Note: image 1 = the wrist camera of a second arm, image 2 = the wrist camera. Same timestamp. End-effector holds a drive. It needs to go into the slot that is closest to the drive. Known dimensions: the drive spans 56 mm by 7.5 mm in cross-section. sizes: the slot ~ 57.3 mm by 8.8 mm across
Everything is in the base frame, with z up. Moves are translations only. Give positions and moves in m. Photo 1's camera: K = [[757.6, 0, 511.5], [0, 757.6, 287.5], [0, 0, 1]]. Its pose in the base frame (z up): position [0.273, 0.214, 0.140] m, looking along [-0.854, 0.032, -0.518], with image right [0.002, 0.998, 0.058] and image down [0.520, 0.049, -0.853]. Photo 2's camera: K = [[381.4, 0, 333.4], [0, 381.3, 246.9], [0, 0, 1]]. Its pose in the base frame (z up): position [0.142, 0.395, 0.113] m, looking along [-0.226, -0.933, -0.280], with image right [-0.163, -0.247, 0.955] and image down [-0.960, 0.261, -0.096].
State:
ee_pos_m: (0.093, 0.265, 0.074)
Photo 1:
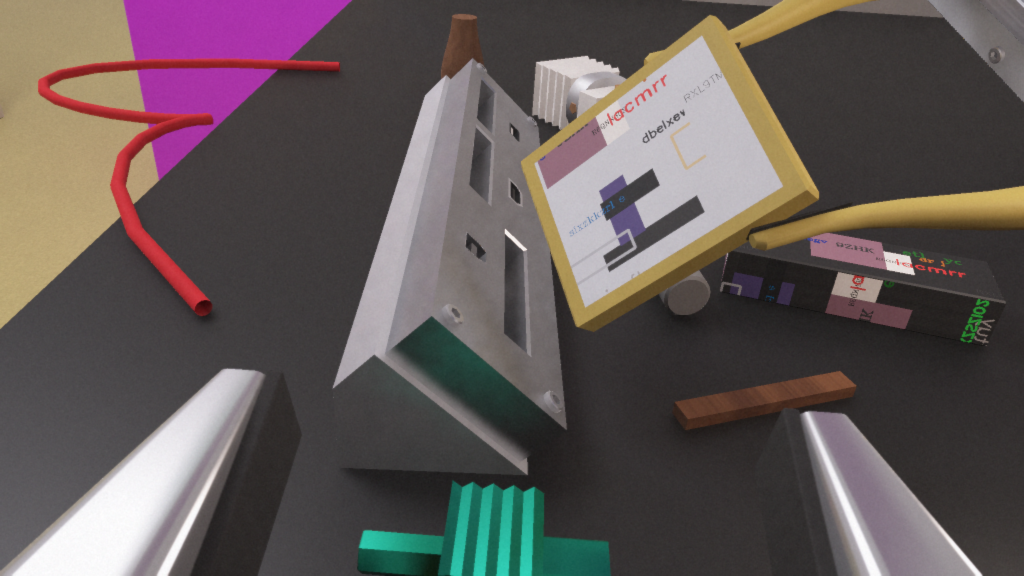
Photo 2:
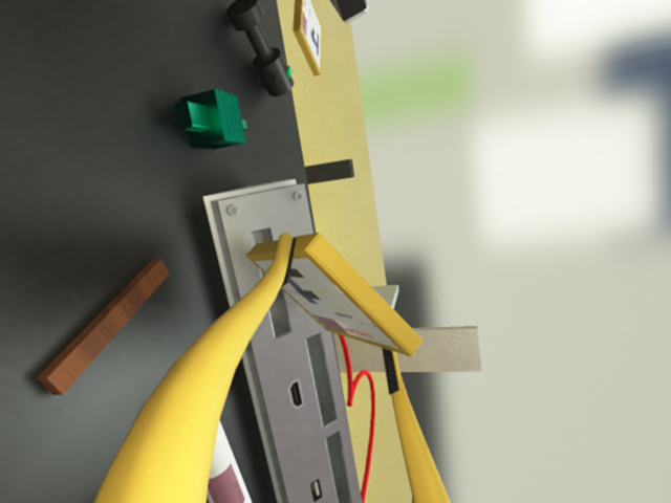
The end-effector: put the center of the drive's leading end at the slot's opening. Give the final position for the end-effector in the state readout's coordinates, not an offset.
(0.093, 0.256, 0.060)
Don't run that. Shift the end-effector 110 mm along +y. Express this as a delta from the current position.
(0.000, 0.110, 0.000)
